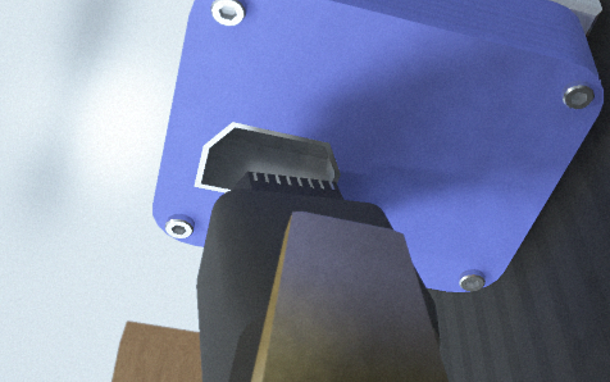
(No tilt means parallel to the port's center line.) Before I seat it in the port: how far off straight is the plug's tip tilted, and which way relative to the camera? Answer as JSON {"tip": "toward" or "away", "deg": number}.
{"tip": "away", "deg": 23}
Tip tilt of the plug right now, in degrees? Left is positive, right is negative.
+11°
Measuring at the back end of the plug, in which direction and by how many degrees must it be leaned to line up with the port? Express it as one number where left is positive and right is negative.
+11°
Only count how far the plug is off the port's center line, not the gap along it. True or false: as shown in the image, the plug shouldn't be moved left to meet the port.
False
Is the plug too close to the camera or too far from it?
Too far
